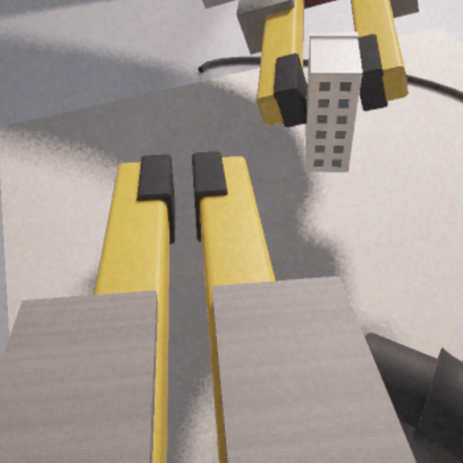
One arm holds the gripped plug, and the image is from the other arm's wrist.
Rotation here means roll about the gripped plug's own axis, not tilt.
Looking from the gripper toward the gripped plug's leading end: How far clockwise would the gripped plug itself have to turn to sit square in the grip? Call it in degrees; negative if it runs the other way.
16

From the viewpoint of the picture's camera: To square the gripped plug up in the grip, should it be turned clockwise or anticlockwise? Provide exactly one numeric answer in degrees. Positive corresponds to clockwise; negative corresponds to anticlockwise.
-16

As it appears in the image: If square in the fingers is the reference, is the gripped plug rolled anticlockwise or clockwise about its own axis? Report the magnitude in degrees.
Clockwise, 16°

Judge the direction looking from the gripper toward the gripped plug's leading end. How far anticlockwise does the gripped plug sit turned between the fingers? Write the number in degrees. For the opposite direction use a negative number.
16
